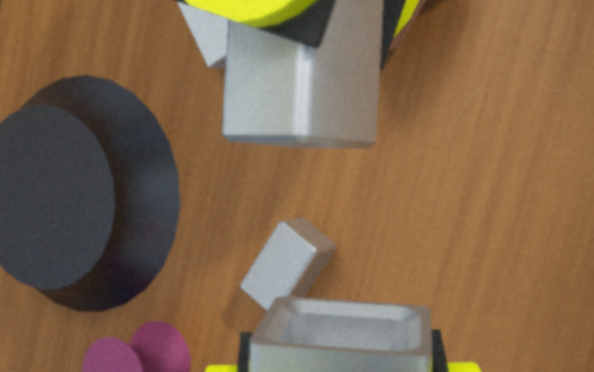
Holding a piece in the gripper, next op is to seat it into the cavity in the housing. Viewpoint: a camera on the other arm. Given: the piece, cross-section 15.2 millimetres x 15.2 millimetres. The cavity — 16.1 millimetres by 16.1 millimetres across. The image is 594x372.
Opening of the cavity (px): [346, 323]
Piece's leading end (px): [298, 145]
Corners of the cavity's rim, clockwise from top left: [293, 302], [410, 310], [408, 348], [274, 338]
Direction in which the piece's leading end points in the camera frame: [-0.05, 1.00, 0.01]
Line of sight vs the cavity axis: 73 degrees
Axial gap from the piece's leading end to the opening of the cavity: 22 mm
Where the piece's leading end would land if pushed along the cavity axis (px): [293, 310]
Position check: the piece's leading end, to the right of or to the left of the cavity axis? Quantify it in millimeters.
7 mm left
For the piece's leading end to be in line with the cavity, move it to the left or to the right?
Right
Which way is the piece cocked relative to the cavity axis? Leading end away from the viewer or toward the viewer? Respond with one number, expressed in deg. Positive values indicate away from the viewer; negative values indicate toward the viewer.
-8
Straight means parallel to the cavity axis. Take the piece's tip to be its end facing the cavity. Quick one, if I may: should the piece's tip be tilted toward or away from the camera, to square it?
Away
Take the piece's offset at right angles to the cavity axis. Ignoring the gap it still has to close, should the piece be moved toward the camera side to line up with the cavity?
Yes
